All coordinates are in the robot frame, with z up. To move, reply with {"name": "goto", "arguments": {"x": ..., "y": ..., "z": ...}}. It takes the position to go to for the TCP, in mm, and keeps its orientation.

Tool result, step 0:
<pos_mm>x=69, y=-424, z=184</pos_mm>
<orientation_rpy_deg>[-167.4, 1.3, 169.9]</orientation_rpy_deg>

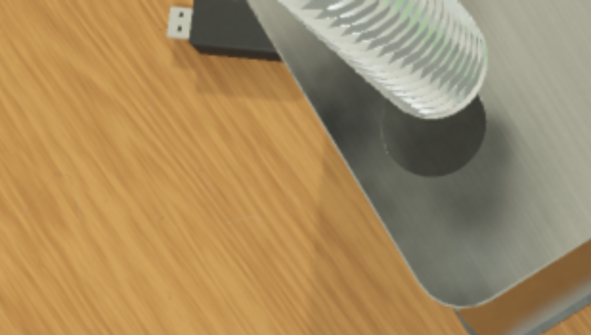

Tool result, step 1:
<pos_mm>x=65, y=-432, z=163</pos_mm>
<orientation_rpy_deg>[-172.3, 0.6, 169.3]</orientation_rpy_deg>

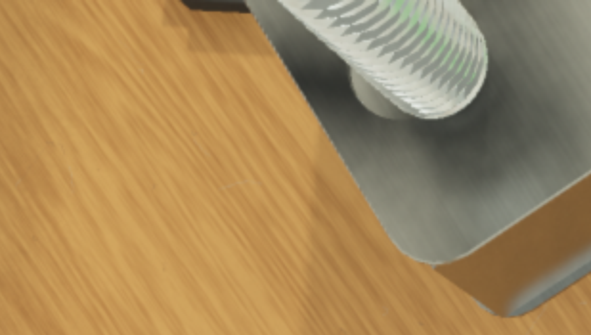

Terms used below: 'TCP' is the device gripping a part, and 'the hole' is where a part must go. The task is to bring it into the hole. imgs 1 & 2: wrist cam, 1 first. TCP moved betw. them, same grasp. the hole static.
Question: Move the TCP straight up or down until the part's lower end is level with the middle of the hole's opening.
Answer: {"name": "goto", "arguments": {"x": 65, "y": -432, "z": 161}}
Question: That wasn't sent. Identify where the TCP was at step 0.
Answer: x=69, y=-424, z=184
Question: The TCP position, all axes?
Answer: x=65, y=-432, z=163
